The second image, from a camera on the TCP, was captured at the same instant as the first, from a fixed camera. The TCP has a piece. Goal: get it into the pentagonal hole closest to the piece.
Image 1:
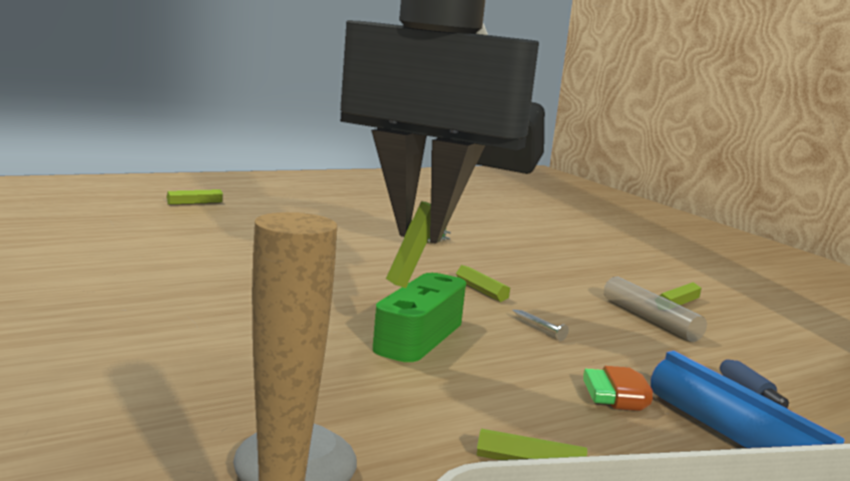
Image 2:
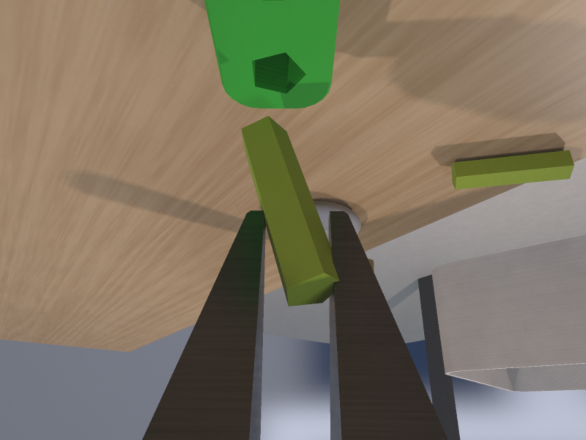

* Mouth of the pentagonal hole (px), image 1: [405, 304]
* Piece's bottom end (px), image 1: [396, 282]
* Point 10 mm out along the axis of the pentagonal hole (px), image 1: [406, 287]
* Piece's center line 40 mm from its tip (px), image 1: [426, 217]
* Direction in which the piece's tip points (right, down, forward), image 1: [-0.41, 0.89, 0.17]
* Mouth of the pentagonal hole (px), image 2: [277, 74]
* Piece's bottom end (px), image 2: [262, 136]
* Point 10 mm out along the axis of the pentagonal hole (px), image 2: [275, 104]
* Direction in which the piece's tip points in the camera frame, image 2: [-0.25, -0.77, 0.59]
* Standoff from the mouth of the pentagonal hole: 14.3 mm
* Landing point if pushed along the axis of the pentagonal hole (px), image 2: [264, 93]
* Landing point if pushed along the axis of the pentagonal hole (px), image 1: [393, 306]

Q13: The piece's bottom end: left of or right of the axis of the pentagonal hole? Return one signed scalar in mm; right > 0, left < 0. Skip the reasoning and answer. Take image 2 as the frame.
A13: -3.0

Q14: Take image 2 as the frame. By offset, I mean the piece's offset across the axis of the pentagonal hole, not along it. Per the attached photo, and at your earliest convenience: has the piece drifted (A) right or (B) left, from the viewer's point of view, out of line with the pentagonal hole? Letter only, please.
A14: B

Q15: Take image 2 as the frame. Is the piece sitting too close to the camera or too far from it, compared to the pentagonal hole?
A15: Too far

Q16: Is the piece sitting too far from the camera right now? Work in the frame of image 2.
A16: Yes

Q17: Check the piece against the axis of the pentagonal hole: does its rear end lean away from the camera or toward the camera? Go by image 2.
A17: Toward

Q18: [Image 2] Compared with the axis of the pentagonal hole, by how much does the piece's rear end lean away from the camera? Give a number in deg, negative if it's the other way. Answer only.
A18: -13

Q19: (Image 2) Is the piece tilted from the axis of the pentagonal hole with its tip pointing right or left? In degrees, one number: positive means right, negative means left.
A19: -14

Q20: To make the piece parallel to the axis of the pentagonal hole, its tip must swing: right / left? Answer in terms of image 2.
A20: Right
